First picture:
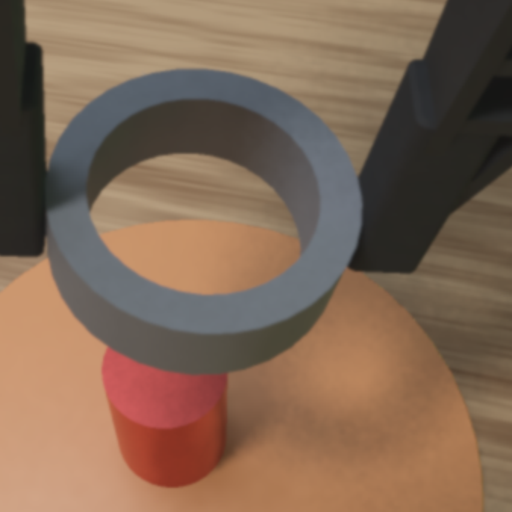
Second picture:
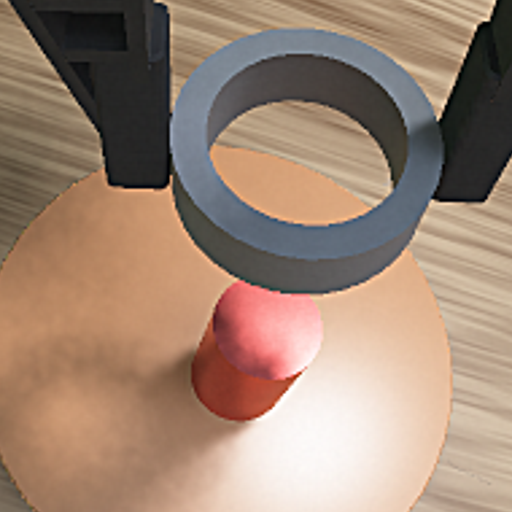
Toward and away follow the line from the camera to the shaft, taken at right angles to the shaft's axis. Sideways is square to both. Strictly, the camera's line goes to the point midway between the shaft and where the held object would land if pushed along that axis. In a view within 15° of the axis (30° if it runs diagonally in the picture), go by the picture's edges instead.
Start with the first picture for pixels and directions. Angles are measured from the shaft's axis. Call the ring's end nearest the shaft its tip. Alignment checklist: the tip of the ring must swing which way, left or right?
right

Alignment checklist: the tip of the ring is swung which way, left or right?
left

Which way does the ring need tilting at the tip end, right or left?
Right

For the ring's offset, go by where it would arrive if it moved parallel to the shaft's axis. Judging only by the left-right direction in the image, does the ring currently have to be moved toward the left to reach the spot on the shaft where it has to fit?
Yes

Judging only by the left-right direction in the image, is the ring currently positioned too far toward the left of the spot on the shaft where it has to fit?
No

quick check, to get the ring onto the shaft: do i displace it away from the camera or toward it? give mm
away from the camera, 4.1 mm
